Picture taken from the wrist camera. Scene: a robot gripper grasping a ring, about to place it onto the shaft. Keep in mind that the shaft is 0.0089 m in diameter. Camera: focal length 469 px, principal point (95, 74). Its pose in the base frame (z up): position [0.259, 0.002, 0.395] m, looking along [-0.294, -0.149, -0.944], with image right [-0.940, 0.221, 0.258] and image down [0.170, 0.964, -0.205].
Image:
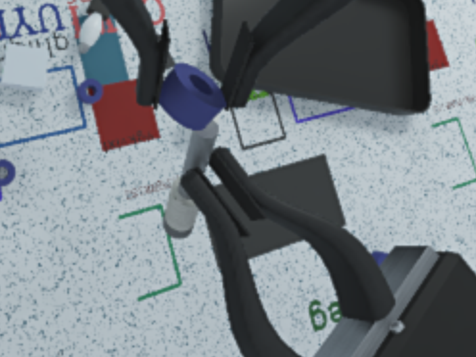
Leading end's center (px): (180, 107)
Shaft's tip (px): (206, 127)
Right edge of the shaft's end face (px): (218, 131)
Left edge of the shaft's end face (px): (193, 124)
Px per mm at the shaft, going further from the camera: 2.3
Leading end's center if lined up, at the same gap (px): (211, 109)
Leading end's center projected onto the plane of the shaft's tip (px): (176, 126)
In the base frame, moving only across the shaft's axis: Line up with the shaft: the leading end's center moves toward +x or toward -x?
-x
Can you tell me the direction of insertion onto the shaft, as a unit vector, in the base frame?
[-0.12, 0.52, -0.85]
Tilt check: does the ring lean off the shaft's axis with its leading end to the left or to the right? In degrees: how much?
Left, 25 degrees
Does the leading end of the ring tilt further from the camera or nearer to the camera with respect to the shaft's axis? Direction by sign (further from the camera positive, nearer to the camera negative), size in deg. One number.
-25
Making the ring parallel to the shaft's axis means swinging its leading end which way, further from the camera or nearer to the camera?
Further
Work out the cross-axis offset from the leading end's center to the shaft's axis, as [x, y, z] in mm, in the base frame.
[-9.6, 2.9, 3.2]
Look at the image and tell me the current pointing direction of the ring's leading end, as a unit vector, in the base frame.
[0.47, 0.50, -0.73]
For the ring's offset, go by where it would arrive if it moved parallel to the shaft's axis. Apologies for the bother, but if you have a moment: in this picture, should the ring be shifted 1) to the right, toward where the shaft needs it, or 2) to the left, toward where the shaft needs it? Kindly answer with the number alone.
1
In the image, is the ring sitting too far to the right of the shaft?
No
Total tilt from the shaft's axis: 35 degrees
